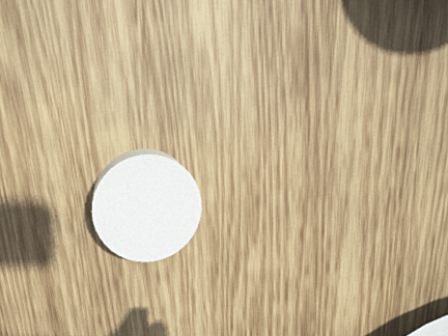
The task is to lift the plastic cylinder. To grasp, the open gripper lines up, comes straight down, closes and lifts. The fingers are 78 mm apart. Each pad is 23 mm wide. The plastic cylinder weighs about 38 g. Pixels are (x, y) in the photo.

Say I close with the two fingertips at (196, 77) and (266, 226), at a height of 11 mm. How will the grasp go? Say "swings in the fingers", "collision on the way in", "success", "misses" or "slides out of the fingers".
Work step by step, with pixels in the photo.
Way in: clear.
Between the pads: nothing. They close 10 mm to the side of it.
Answer: misses
